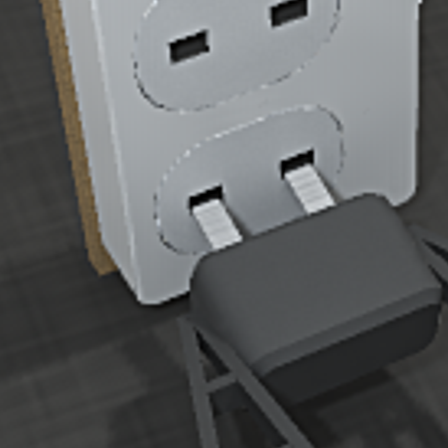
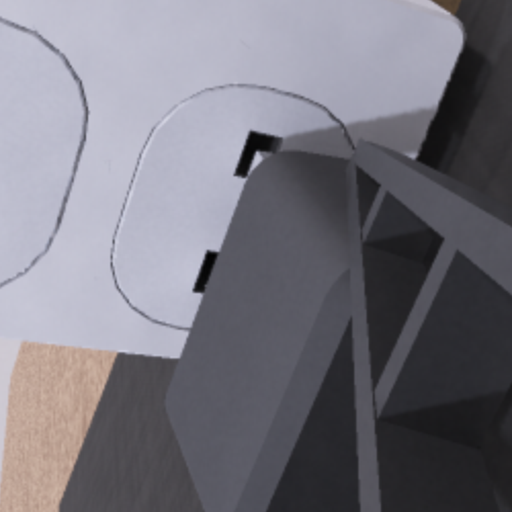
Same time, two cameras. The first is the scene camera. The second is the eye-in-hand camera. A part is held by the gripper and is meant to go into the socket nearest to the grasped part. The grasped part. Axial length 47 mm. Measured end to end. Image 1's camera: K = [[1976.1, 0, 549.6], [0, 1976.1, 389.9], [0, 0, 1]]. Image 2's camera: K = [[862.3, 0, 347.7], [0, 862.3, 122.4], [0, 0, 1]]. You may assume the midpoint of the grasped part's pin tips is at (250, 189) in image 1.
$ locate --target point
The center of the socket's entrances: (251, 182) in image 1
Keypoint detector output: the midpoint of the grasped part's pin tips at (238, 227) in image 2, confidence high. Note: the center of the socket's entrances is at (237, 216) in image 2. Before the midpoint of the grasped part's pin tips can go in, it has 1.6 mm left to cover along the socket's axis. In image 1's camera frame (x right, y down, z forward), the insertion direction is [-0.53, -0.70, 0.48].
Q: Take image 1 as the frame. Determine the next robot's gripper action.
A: Tilt the part's tail end 4° right and 8° to the near side, pivoting on its tip. Shift the part 1 mm right. Then guide it straight in.
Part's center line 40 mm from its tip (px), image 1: (335, 334)
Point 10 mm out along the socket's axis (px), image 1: (273, 212)
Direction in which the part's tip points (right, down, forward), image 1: [-0.50, -0.79, 0.36]
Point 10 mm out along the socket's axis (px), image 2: (249, 247)
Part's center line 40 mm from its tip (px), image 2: (344, 396)
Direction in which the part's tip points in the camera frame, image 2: [-0.43, -0.43, 0.79]
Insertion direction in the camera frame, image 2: [-0.30, -0.38, 0.87]
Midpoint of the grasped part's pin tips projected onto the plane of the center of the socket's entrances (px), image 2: (236, 222)
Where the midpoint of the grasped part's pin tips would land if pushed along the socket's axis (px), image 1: (247, 184)
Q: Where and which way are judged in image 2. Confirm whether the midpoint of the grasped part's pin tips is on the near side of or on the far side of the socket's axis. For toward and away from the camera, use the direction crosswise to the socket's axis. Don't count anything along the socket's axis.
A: Far side
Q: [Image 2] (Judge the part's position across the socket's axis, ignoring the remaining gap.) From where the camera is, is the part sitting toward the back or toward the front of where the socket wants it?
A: back
